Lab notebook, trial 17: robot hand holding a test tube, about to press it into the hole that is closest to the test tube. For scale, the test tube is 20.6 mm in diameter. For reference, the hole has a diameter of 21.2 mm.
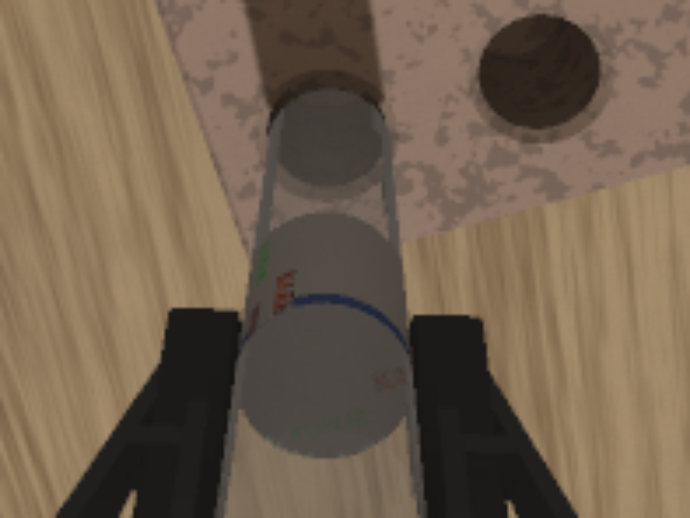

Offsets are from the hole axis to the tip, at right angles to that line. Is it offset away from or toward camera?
Toward
